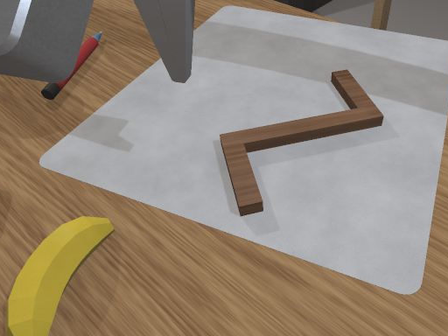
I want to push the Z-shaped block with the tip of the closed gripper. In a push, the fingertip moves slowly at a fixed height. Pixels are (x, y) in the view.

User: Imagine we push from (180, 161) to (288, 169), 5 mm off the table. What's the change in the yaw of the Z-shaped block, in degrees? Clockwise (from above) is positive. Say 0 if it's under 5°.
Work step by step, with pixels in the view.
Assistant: In the view, it goes mostly right.
The center of mass is at (303, 129).
The push's line passes below the center of mass.
Pushing right, below the center of mass, turns it counterclockwise.
Answer: -20
